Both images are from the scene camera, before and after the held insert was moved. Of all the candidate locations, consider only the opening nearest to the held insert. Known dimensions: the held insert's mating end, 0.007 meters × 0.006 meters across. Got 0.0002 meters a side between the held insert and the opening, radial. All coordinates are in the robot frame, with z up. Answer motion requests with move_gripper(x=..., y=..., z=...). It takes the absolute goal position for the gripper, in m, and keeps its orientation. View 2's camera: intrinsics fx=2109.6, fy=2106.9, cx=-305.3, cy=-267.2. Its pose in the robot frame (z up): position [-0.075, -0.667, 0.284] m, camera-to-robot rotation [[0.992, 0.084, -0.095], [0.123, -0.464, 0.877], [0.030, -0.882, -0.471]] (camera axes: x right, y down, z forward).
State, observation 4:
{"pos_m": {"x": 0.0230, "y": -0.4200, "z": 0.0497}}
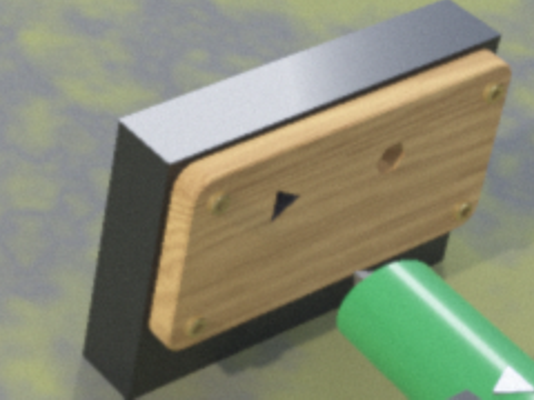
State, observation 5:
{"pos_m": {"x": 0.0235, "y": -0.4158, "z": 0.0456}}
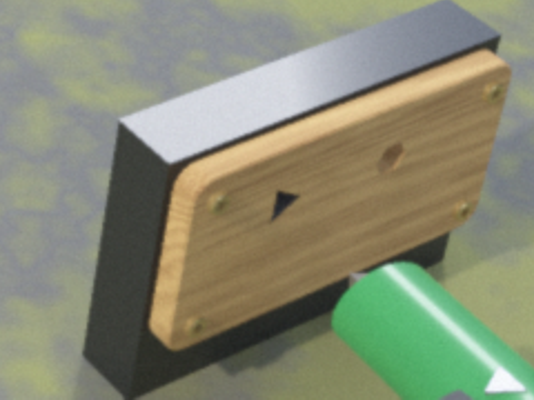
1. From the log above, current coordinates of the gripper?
{"x": 0.0235, "y": -0.4158, "z": 0.0456}
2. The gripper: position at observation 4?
{"x": 0.0230, "y": -0.4200, "z": 0.0497}
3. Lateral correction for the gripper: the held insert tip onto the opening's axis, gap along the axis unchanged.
move_gripper(x=0.0248, y=-0.4148, z=0.0468)
